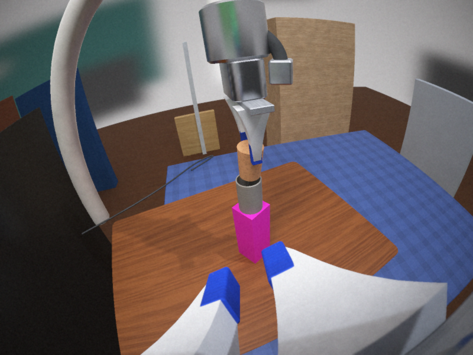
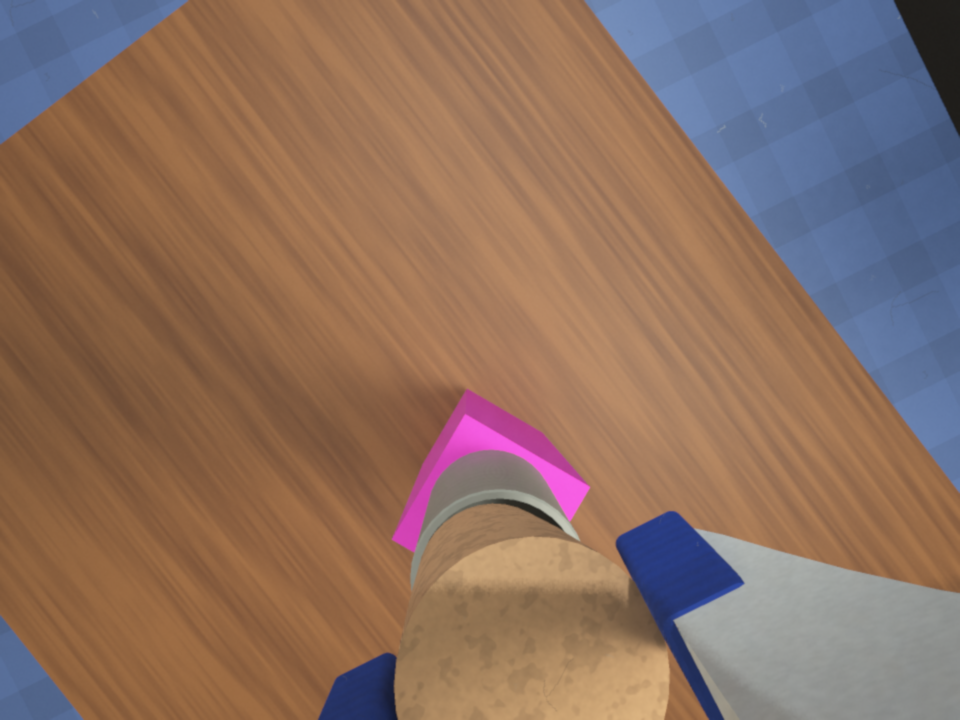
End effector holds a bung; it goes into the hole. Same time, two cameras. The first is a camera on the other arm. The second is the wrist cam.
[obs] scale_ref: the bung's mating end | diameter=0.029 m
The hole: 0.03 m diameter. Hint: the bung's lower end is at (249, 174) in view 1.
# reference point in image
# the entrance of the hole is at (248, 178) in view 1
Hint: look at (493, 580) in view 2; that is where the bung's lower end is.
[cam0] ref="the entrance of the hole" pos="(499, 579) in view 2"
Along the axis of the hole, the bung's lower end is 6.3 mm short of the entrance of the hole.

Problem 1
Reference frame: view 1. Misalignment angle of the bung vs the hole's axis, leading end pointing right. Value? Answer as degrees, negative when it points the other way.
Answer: -4

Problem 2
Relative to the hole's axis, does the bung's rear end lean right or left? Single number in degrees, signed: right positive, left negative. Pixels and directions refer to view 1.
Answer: +4

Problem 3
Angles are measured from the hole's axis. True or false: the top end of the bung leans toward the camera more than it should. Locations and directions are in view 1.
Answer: True

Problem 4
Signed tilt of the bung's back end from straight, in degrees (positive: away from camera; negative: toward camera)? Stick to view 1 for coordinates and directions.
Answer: -6°

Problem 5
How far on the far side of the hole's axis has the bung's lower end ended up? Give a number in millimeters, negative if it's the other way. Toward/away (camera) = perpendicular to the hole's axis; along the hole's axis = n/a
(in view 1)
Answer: +0.9

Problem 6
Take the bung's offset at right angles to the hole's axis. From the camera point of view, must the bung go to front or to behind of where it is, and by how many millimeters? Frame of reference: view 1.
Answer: To front, 0.9 mm

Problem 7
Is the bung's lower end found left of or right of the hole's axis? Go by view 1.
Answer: Right
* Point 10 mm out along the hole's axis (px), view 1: (247, 172)
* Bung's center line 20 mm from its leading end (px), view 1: (250, 161)
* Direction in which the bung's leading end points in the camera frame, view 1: [0.03, 0.75, 0.66]
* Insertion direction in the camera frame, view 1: [0.10, 0.81, 0.58]
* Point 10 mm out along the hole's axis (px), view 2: (502, 600)
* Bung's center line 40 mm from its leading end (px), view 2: (533, 675)
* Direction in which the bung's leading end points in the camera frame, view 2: [-0.09, 0.09, 0.99]
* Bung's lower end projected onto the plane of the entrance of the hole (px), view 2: (491, 568)
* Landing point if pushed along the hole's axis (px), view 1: (250, 178)
